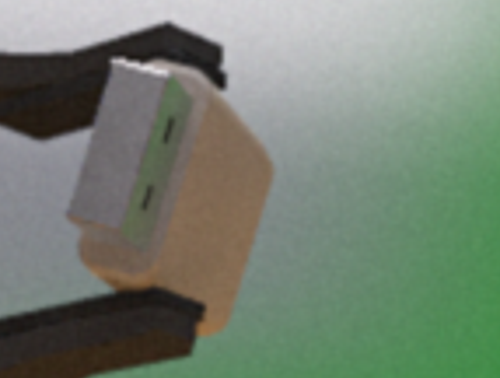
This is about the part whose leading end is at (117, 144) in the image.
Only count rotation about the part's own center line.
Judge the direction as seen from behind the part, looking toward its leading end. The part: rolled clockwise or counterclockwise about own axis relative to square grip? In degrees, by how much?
Counterclockwise, 14°
